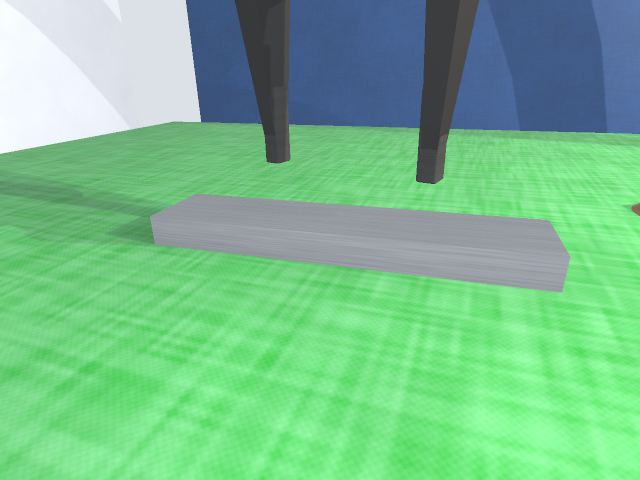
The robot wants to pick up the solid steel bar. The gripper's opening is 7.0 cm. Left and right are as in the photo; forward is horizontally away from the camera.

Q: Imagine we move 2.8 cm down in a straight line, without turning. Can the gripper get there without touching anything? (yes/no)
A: no
